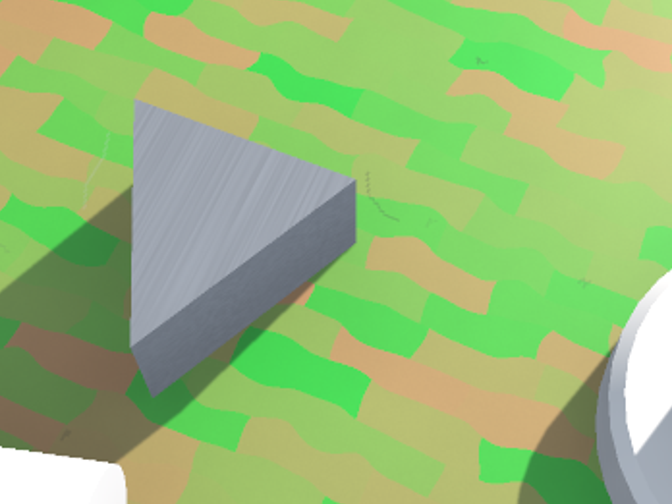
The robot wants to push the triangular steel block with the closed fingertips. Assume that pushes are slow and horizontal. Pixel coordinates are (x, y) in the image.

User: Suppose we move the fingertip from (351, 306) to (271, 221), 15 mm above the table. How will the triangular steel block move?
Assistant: It slides, and turns counterclockwise by about 30° (seen from above).
